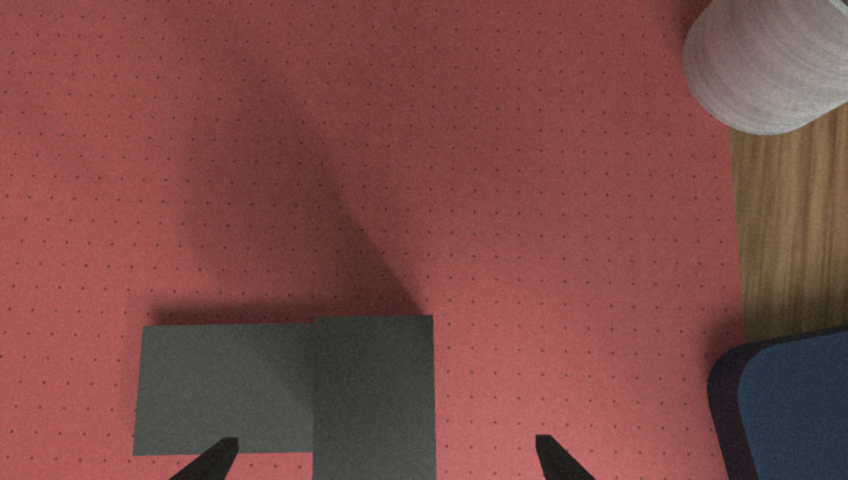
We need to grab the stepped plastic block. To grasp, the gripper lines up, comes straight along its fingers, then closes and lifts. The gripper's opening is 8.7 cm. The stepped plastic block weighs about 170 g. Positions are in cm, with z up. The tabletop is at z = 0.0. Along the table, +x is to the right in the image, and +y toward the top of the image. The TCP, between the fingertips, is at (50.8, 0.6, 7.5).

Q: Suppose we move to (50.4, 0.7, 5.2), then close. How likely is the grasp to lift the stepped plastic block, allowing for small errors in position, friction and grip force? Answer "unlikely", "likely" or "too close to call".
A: likely

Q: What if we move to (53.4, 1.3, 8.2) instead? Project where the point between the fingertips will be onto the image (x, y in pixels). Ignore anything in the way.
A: (477, 422)

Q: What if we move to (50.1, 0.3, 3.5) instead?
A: (374, 429)

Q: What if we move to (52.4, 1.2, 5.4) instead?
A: (438, 413)
